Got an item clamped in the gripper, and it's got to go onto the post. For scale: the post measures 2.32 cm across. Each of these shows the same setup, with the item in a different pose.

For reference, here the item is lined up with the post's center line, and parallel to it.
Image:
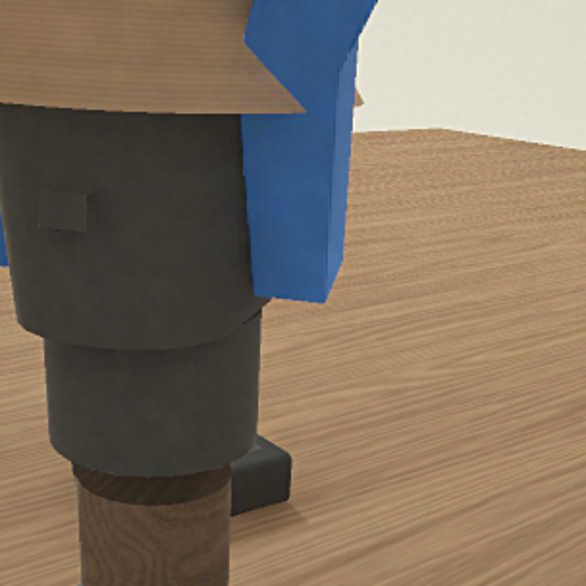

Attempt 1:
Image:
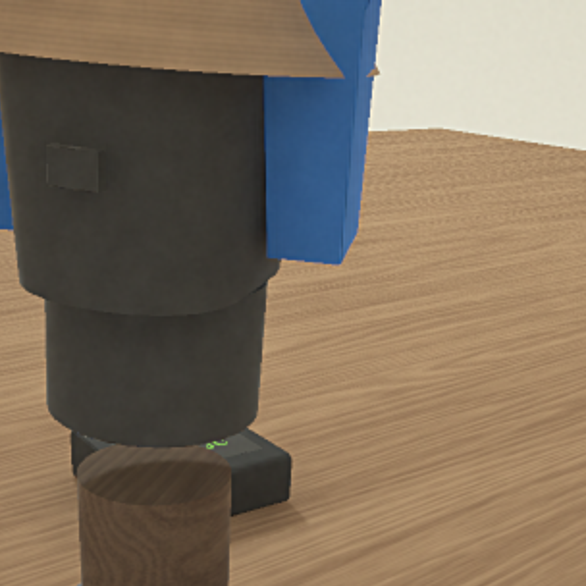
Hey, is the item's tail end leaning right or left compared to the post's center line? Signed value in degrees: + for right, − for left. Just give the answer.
2.0
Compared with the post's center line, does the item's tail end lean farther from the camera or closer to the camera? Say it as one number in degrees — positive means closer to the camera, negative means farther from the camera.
0.6
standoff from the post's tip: 10.6 mm

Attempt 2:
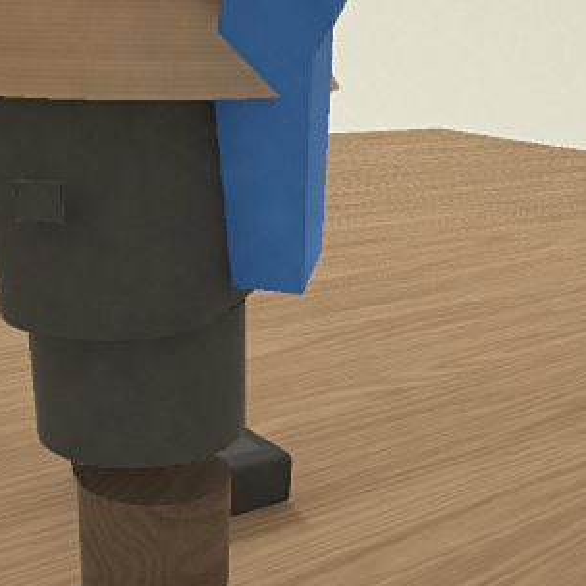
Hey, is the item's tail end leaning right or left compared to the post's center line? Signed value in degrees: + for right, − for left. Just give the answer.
-1.5
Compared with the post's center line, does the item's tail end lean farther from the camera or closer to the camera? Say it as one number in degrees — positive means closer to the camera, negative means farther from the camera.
-0.3
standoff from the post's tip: 6.9 mm
